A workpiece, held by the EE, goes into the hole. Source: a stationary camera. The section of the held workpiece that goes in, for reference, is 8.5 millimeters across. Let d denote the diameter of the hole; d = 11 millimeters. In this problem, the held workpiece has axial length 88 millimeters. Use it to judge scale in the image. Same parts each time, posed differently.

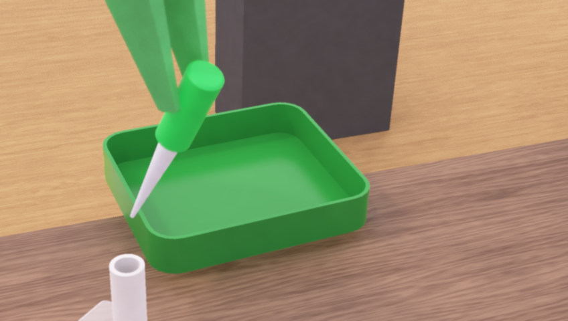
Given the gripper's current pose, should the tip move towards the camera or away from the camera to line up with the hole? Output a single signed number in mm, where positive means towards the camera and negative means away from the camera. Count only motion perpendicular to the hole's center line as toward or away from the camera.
-1.9
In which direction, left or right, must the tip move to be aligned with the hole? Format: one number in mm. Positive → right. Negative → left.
-3.2
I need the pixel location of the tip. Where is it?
(132,216)
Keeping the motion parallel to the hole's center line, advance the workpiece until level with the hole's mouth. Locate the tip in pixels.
(134,267)
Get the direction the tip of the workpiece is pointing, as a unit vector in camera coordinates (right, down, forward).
[-0.40, 0.59, 0.70]

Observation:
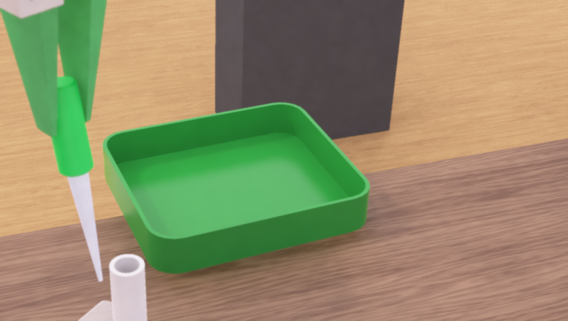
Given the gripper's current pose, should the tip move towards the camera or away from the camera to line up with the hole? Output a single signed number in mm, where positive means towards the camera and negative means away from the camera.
-8.8
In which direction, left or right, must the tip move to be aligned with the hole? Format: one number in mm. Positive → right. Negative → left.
11.2
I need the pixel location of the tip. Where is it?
(100,280)
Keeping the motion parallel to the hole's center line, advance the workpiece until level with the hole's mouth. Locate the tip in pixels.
(100,280)
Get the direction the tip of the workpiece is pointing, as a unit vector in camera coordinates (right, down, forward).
[0.10, 0.89, 0.45]

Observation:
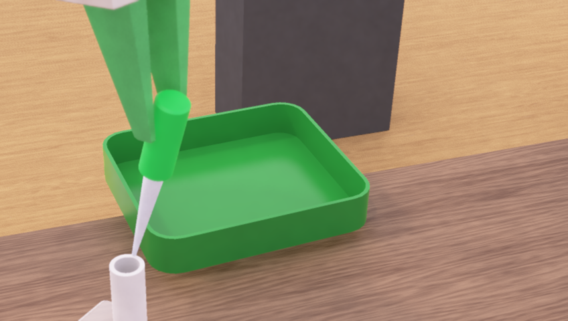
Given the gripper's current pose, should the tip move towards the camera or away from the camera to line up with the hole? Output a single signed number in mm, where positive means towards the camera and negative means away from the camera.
5.5
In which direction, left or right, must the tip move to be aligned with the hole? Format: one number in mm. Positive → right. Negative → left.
-3.1
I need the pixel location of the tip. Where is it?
(133,255)
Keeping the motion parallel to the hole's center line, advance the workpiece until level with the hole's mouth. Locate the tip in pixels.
(133,256)
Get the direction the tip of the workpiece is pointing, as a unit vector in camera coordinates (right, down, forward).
[-0.26, 0.71, 0.66]

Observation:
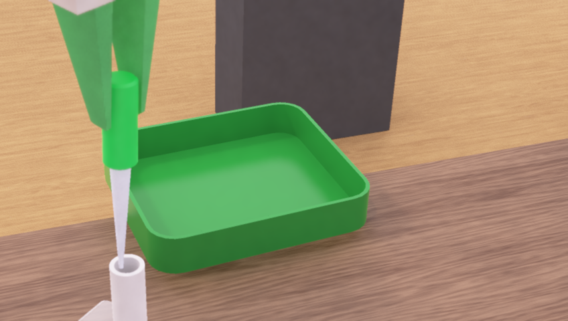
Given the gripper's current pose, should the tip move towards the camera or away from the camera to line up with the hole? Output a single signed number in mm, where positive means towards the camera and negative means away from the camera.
-3.2
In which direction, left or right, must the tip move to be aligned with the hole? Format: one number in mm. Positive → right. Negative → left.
2.5
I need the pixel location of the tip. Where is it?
(121,267)
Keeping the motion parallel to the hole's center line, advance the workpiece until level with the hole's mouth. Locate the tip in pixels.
(121,270)
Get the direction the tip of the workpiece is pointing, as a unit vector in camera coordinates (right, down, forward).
[-0.08, 0.85, 0.51]

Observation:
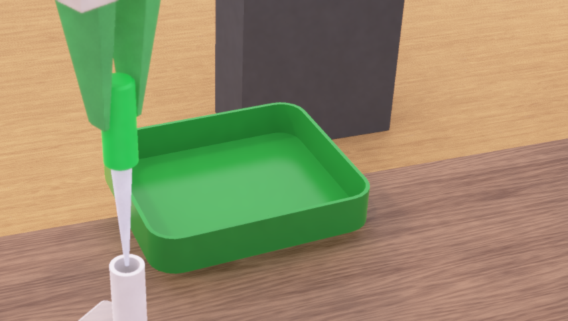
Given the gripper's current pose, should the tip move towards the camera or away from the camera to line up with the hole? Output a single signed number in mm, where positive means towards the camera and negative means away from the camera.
0.0
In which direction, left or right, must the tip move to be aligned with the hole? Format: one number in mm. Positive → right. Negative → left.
0.0
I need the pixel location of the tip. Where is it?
(126,264)
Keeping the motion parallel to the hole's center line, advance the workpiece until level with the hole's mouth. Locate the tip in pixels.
(126,265)
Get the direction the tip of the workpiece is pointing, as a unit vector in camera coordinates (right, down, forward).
[-0.04, 0.84, 0.54]

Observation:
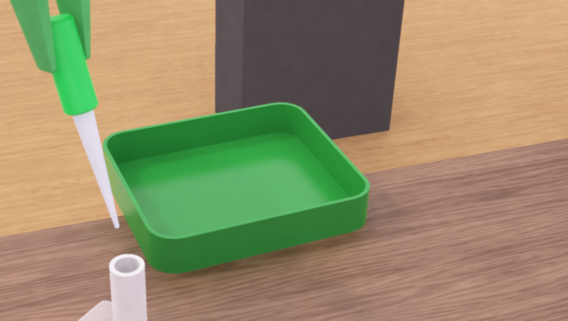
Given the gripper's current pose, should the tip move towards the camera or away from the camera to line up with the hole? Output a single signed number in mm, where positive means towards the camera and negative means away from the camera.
-3.1
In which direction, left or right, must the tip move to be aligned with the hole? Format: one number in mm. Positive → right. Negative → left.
3.0
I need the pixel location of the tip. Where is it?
(117,227)
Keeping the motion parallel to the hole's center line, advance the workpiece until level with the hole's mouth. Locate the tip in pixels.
(120,270)
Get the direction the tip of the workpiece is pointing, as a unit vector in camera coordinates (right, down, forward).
[0.21, 0.91, 0.36]
